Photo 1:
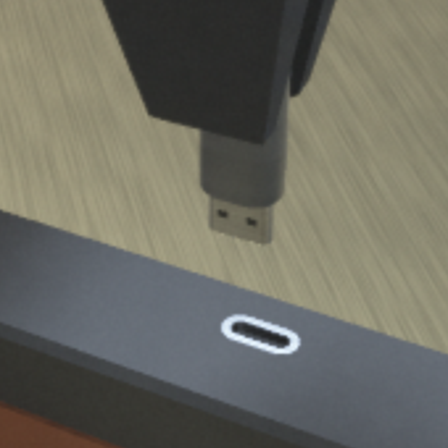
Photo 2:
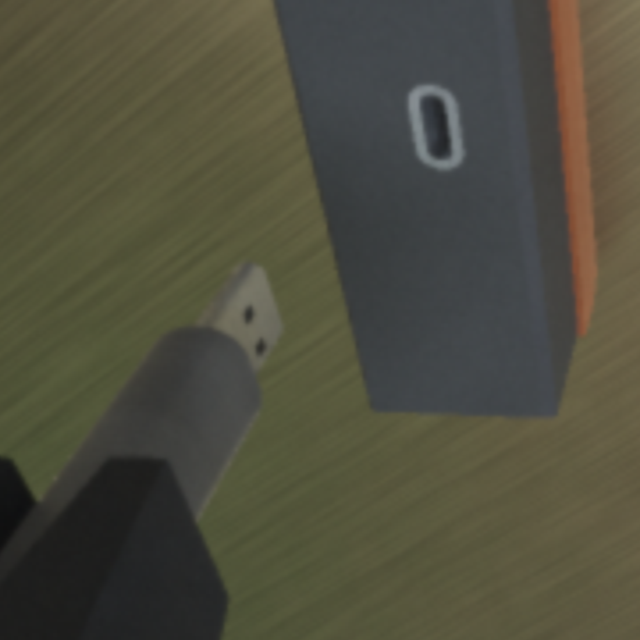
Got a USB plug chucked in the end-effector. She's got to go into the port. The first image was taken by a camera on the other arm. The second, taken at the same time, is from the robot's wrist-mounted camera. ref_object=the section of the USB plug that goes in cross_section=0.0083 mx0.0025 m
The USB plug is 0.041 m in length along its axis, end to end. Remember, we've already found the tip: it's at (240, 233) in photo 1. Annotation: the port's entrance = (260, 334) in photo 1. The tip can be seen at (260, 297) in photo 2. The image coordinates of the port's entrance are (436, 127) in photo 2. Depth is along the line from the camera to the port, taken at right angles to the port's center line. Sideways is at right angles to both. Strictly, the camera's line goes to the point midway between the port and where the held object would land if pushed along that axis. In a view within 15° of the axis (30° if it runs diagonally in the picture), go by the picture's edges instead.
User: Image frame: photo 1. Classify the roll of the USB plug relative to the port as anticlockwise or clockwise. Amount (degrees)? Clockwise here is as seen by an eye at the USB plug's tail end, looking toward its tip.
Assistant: Anticlockwise, 2 degrees
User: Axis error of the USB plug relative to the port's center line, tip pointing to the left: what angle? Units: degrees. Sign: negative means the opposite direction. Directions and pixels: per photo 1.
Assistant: 0
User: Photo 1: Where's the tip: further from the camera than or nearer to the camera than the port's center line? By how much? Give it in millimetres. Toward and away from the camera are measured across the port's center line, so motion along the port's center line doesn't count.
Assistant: Nearer, 6.0 mm
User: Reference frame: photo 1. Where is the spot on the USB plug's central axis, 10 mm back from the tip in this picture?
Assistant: (242, 168)
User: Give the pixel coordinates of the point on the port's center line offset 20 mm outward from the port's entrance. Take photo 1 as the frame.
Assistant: (264, 218)
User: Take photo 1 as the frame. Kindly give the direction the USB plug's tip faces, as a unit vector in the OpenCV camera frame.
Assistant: [0.06, 0.77, 0.63]
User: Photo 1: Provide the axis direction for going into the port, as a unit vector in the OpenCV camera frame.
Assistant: [0.06, 0.77, 0.63]
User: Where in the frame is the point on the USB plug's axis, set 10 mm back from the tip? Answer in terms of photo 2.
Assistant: (189, 407)
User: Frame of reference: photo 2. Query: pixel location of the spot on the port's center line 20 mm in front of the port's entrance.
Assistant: (354, 277)
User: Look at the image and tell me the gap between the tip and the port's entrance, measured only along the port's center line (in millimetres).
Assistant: 22.5 mm
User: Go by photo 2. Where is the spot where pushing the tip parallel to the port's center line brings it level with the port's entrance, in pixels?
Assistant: (372, 124)
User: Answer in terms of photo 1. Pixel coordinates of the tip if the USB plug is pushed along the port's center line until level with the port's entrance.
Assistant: (238, 365)
